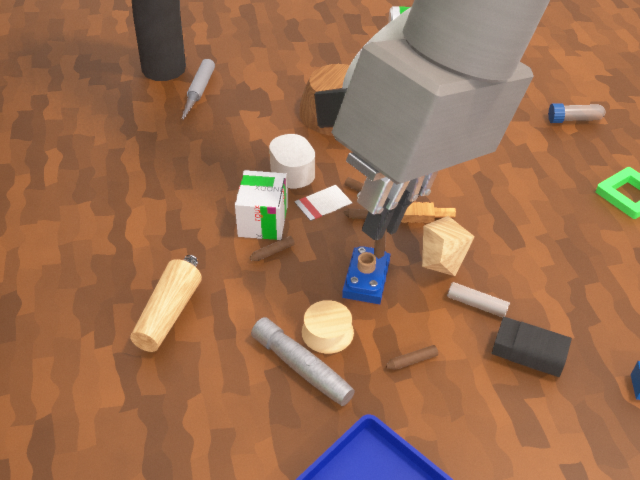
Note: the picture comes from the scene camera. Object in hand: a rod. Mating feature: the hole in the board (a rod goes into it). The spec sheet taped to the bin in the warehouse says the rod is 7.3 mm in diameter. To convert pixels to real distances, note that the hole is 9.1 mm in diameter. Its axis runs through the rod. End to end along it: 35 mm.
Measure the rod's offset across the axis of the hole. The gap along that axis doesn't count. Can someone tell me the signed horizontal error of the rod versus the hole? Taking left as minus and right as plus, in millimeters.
+8 mm
